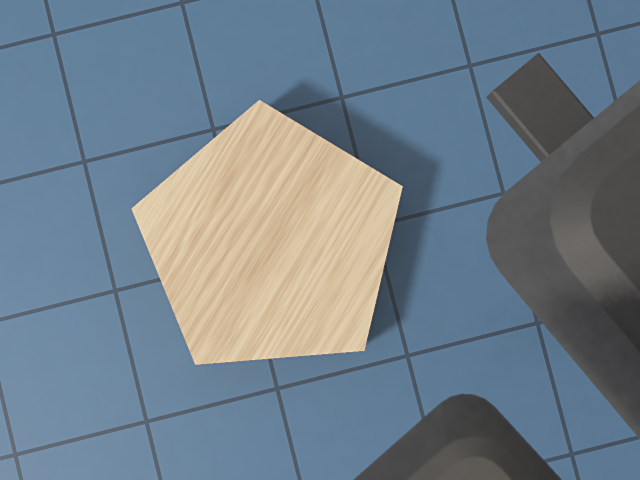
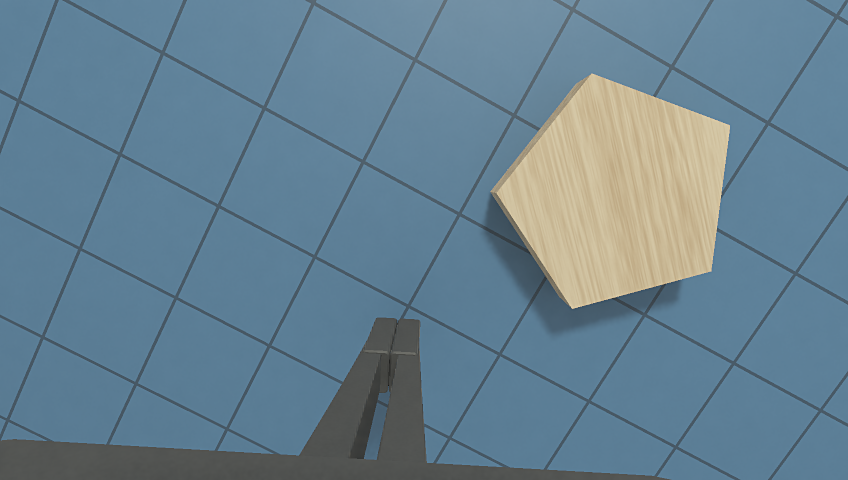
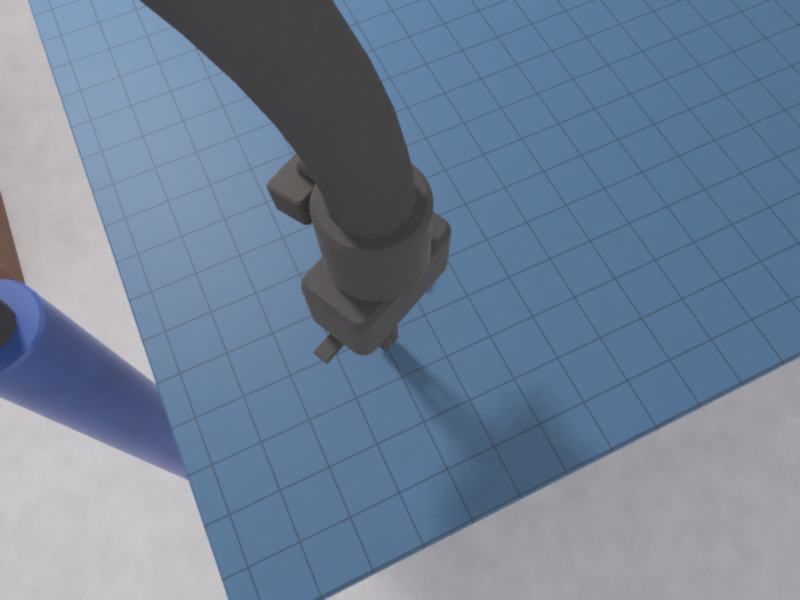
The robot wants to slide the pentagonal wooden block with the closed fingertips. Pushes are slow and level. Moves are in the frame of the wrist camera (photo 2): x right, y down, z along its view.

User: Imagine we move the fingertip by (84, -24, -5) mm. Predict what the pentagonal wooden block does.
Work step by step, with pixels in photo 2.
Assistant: The push goes from (397, 335) to (630, 270).
In photo 2, it goes mostly right.
The center of mass is at (610, 196).
The push's line passes below the center of mass.
Pushing right, below the center of mass, turns it counterclockwise.
Answer: It slides, and turns counterclockwise by about 35° (seen from above).

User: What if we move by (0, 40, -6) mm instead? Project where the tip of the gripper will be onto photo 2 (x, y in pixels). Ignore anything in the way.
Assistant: (396, 451)

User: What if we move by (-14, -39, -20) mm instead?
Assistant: (350, 230)

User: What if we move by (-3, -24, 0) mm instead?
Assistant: (388, 270)
